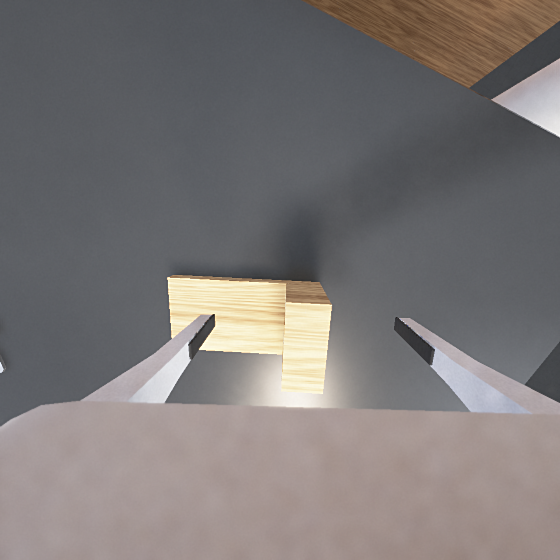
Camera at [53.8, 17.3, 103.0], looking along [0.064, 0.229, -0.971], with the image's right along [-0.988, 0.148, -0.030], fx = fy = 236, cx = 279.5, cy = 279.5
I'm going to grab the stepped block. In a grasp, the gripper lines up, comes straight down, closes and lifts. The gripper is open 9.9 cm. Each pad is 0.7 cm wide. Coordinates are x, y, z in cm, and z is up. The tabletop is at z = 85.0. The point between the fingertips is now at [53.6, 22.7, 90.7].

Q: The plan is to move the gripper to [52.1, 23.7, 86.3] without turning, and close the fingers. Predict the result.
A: It's held firmly, and lifts cleanly.

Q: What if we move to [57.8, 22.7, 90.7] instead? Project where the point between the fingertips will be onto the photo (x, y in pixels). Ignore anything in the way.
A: [230, 330]
